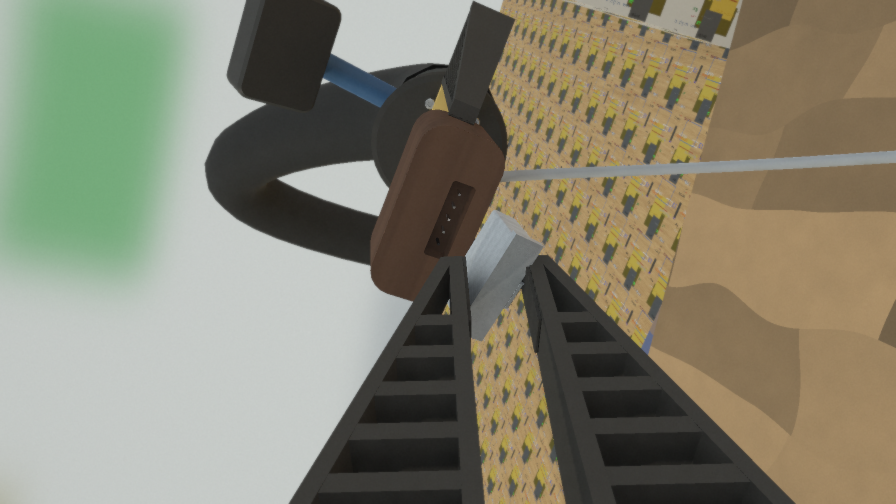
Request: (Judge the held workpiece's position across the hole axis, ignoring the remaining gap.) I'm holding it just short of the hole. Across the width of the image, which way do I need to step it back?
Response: To the left.

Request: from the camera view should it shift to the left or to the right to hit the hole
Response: to the left

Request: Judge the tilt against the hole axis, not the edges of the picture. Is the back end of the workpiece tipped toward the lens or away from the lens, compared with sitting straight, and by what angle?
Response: Away from the lens, 6°

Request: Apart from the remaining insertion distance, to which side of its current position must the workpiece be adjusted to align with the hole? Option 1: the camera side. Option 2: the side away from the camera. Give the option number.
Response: 2

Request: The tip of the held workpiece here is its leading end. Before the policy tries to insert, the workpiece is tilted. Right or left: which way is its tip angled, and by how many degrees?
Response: Left, 5 degrees

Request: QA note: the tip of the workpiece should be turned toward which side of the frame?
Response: Right

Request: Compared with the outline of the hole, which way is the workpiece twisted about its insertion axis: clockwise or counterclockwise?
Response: It's twisted clockwise.

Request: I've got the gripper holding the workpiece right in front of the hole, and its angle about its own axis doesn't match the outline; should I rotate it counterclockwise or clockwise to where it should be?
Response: Rotate it 7° counterclockwise.

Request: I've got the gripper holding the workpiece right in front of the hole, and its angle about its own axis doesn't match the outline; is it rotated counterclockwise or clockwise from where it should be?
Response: It's rotated 7° clockwise from where it should be.

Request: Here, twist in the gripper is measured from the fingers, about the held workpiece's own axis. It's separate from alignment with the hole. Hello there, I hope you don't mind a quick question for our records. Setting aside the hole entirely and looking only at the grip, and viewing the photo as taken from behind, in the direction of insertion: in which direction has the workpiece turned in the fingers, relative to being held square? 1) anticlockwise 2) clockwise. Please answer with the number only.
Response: 2

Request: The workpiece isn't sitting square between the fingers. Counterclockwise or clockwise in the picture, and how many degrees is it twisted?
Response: Clockwise, 31°
